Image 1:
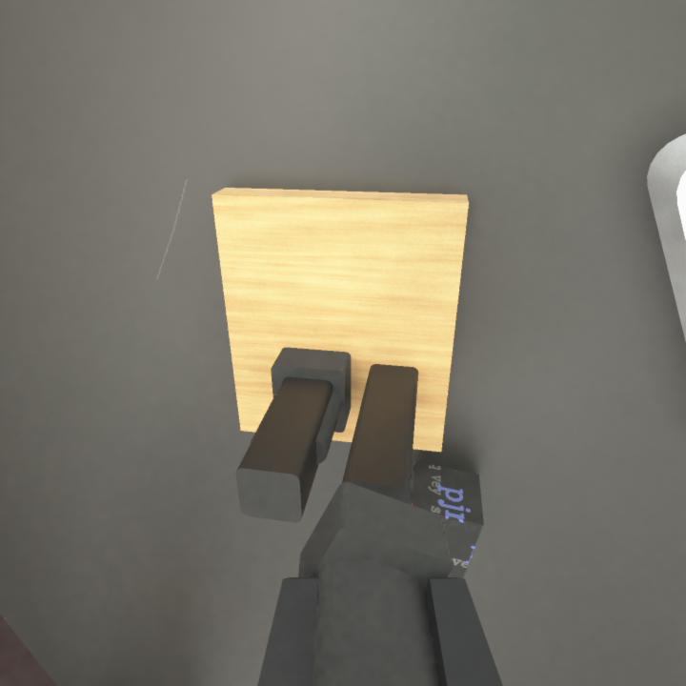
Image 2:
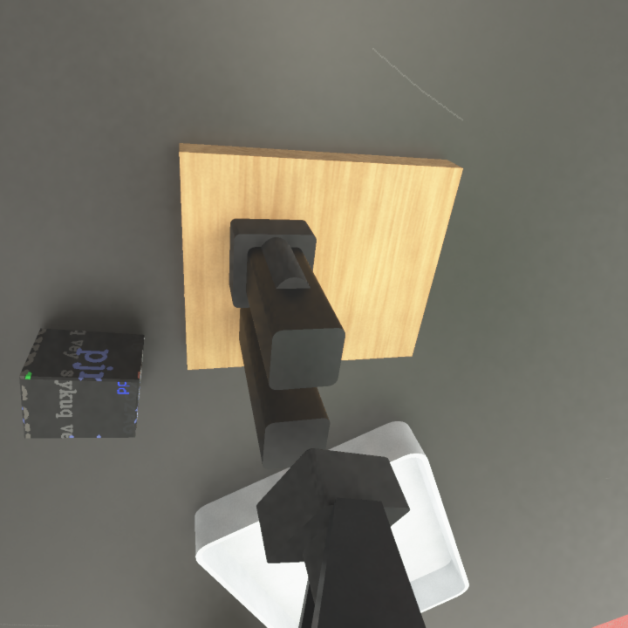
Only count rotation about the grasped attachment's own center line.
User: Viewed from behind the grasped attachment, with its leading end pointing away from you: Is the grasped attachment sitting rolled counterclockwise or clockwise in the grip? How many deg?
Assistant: Clockwise, 24.5°
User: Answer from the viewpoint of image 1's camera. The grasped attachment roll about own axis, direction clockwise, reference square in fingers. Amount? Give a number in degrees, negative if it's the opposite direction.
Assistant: 24.5
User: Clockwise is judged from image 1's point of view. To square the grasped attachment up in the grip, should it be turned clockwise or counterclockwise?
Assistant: Counterclockwise
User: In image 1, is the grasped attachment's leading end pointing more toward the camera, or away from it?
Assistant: Away
